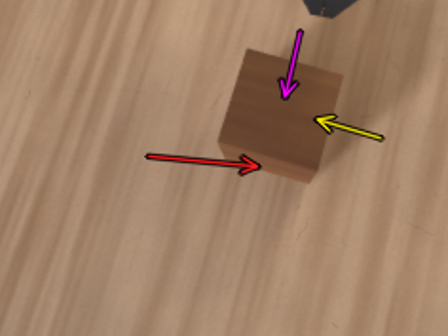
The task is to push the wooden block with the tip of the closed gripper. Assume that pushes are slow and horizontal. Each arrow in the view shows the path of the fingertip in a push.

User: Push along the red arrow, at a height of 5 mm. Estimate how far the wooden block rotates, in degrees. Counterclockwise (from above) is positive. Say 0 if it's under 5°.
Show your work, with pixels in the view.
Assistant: The push goes from (148, 156) to (257, 166).
In the view, it goes mostly right.
The center of mass is at (280, 120). Projected to the push's height, it's at (279, 128).
The push's line passes below the center of mass.
Pushing right, below the center of mass, turns it counterclockwise.
Answer: 38
